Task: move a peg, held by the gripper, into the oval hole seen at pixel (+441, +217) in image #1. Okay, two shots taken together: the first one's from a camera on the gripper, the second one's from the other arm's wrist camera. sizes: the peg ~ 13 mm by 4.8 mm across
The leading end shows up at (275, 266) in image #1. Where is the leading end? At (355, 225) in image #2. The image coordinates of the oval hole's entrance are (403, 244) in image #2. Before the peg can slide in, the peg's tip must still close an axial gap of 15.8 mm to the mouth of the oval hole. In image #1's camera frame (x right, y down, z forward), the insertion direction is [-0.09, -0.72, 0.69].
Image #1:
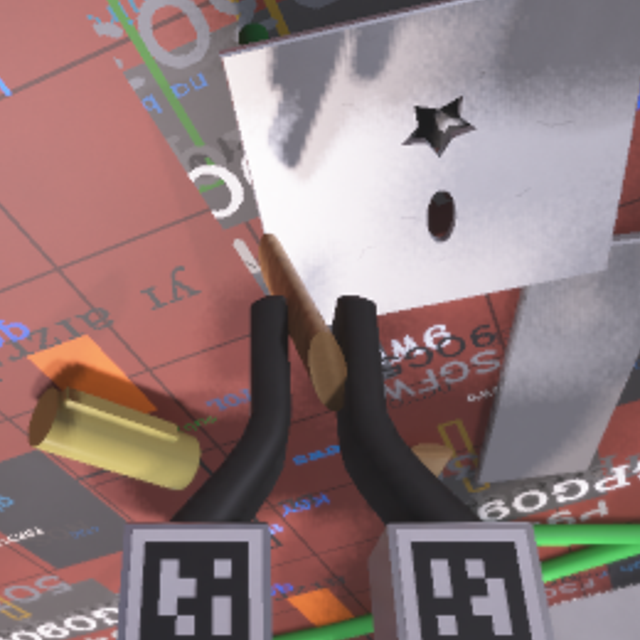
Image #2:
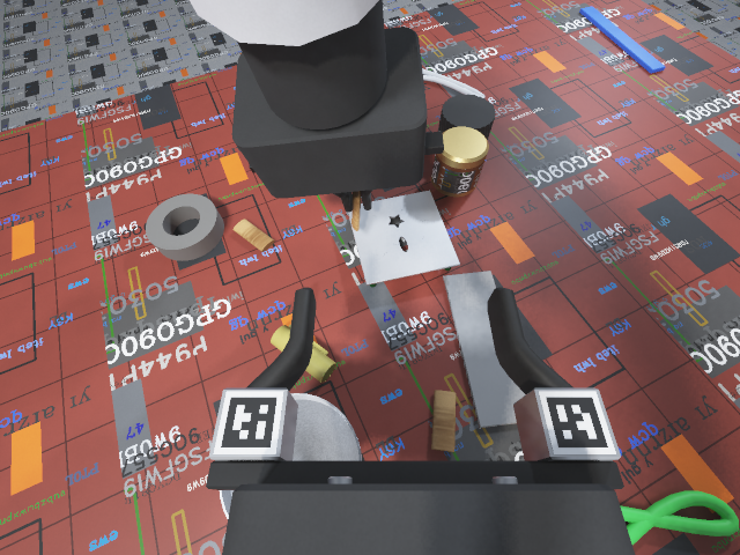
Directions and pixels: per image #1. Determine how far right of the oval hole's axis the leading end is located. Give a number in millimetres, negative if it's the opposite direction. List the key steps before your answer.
Leading end at (275, 266), oval hole at (441, 217)
Gap along the axis ≈ 15.8 mm
Pushed straight in, it lands at (264, 203)
Its miss has a component of 166.8 px left
Scale that way ≈ 5.53 px/mm
Offset = 166.8 / 5.53 = 30.2 mm
Final answer: -30.2

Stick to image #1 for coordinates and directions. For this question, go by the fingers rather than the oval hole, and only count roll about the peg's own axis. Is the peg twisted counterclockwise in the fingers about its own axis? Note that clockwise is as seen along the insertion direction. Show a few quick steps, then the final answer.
Across its leading end, its midline runs from (261, 271) to (288, 262)
Square in the fingers, that would run from (260, 268) to (289, 265)
So it's rolled about 14° counterclockwise
Final answer: Yes

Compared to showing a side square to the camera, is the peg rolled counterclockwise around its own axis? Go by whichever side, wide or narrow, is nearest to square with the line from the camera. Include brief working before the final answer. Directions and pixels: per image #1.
Across its leading end, its midline runs from (261, 271) to (288, 262)
Square to the camera, that would run from (262, 273) to (287, 260)
So it's rolled about 12° clockwise
Final answer: No

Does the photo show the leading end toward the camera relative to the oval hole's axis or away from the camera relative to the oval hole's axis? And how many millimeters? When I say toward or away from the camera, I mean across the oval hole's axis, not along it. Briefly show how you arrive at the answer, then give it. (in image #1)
Image #1: leading end at (275, 266), oval hole at (441, 217)
Image #2: leading end at (355, 225), oval hole at (403, 244)
Let g be the gap along the axis, d the offset away from image #1's camera, and s the offset to the right in image #1
s ≈ -30.2 mm
In image #1 it looks -2.0 mm out along the axis: 0.72 g + 0.68 d + 0.09 s = -2.0
In image #2 it looks 9.3 mm out along the axis: 0.56 g - 0.74 d + 0.37 s = 9.3
Solving: g = 15.8 mm, d = -15.7 mm
Final answer: Toward, 15.7 mm

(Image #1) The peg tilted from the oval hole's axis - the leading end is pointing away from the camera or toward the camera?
Away

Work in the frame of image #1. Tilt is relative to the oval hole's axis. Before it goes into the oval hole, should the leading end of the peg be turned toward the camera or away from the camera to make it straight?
toward

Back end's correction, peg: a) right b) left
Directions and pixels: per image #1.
b

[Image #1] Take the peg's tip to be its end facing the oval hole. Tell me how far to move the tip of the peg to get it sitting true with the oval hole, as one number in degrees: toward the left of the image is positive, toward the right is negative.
-11°
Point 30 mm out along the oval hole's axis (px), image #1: (489, 342)
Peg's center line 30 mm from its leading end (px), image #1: (323, 361)
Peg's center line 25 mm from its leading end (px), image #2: (356, 192)
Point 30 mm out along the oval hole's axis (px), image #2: (406, 218)
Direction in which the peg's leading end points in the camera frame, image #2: [-0.06, 0.75, 0.65]
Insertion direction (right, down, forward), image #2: [0.02, 0.48, 0.88]
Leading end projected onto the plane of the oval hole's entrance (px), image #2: (356, 238)

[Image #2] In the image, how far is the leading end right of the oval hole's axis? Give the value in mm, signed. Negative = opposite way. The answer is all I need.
-33.7

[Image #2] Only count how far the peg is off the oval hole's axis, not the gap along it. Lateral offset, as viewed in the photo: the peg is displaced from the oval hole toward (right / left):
Left
